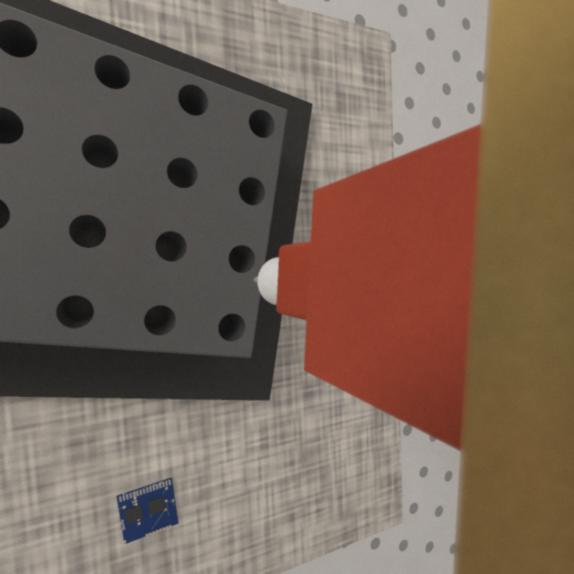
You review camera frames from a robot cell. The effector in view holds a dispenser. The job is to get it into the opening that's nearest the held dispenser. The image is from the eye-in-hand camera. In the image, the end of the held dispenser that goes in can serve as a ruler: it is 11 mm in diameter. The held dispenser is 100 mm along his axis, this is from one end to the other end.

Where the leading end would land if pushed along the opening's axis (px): [239, 278]
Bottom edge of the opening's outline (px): [242, 273]
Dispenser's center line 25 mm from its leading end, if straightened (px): [277, 281]
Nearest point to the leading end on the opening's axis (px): [258, 257]
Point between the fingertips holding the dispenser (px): [341, 282]
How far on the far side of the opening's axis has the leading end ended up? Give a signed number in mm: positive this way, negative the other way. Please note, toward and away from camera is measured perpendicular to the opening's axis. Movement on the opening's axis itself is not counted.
-2
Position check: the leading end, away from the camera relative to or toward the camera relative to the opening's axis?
Toward
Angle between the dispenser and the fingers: 0°
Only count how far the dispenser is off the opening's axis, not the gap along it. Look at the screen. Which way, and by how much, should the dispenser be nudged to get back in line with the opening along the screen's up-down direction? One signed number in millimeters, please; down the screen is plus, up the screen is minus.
-10 mm
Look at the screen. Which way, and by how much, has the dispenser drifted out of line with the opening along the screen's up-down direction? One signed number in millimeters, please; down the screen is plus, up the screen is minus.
+10 mm
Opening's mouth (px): [242, 259]
